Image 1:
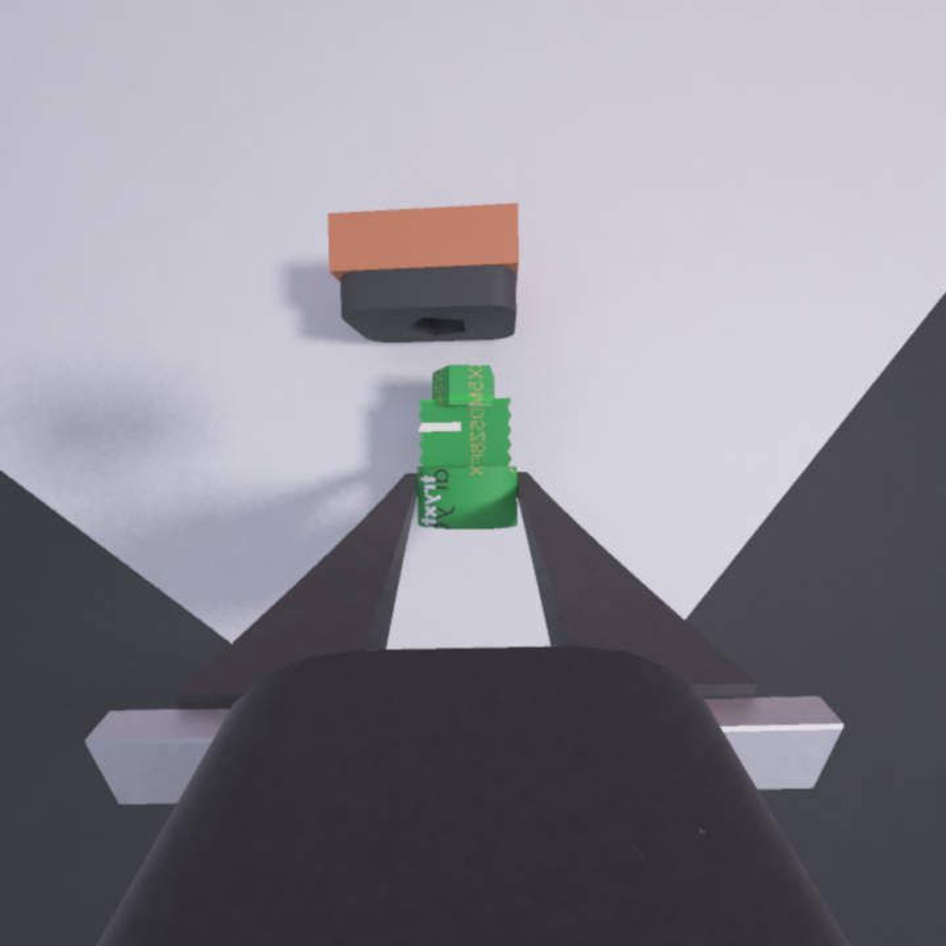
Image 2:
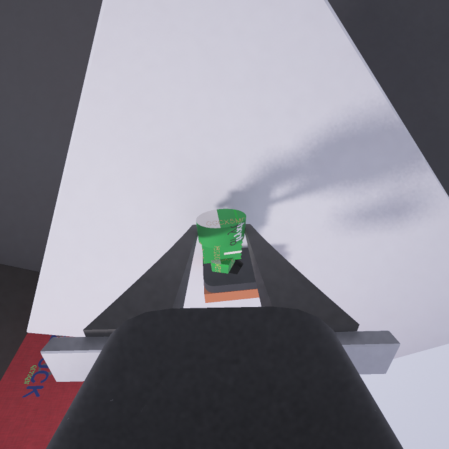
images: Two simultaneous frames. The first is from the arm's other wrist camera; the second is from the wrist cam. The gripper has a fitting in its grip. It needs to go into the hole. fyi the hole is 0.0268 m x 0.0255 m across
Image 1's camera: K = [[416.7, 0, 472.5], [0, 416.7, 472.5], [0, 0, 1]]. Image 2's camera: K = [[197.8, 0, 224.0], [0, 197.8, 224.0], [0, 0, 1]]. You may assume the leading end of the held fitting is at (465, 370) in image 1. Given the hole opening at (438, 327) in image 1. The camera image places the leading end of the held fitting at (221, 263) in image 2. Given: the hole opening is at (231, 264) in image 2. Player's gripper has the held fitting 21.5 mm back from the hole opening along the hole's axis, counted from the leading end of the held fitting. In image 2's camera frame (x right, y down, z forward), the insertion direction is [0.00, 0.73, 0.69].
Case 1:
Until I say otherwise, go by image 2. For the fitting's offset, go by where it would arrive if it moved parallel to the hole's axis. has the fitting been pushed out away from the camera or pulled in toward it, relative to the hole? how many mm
pulled in toward the camera, 14.1 mm
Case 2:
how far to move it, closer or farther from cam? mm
farther, 14.1 mm
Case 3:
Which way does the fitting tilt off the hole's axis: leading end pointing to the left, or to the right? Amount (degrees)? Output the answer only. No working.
0°
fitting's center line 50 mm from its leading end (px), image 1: (466, 492)
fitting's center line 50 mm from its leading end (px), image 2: (221, 229)
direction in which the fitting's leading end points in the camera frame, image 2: [0.00, 0.73, 0.69]
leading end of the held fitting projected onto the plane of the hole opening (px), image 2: (222, 275)
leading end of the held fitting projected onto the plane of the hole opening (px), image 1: (464, 316)
